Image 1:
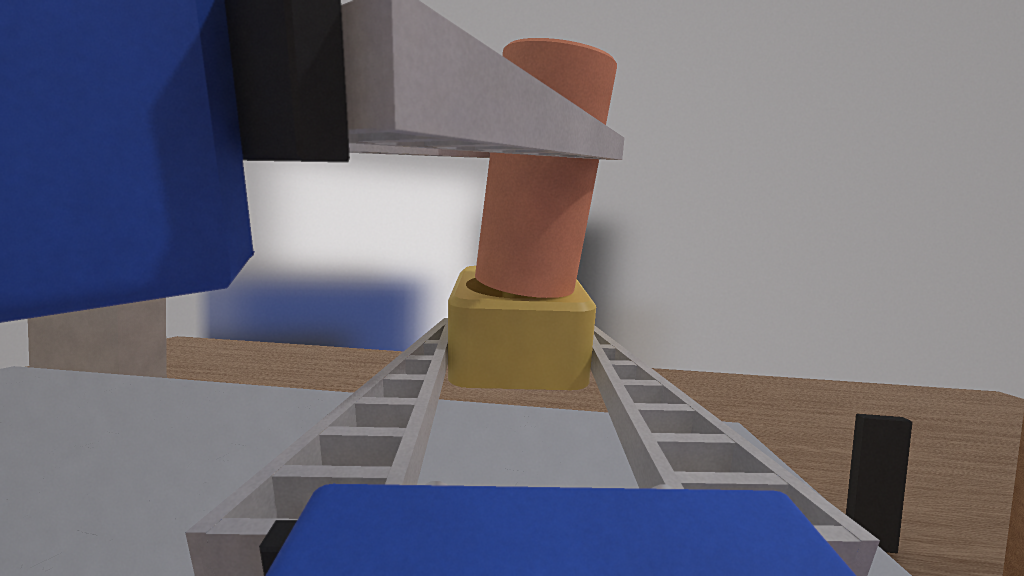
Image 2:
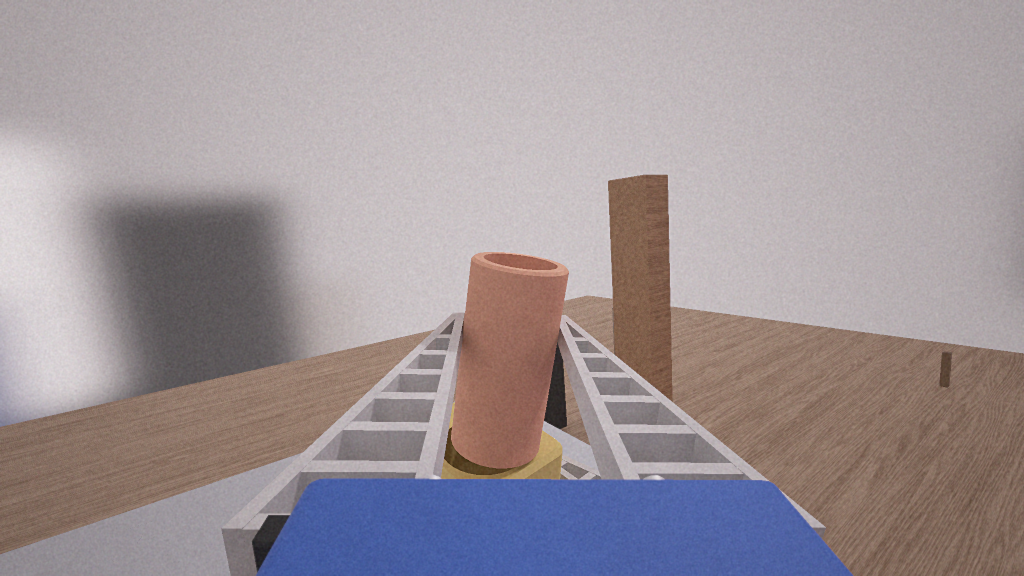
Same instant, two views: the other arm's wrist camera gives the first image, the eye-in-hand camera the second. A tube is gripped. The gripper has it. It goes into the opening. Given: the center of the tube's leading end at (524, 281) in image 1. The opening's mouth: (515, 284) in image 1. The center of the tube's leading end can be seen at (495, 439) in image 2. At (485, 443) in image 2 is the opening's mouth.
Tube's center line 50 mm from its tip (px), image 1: (546, 144)
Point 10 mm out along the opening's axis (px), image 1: (516, 259)
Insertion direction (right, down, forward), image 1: [-0.04, 0.97, 0.25]
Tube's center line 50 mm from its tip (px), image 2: (510, 330)
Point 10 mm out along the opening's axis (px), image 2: (485, 423)
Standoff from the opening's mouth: 2 mm
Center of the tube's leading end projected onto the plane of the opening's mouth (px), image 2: (495, 443)
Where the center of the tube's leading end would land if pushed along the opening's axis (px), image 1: (524, 287)

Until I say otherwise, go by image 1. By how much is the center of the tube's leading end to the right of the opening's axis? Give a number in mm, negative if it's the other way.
+4

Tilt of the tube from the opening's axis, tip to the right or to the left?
Left

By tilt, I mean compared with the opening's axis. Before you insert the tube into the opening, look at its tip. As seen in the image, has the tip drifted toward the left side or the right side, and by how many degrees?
The left side, 6 degrees

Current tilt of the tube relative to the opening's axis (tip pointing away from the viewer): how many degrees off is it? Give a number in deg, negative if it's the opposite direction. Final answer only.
+1

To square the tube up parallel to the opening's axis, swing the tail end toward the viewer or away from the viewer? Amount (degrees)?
Away, 1 deg

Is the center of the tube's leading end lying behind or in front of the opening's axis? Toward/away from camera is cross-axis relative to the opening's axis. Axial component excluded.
In front
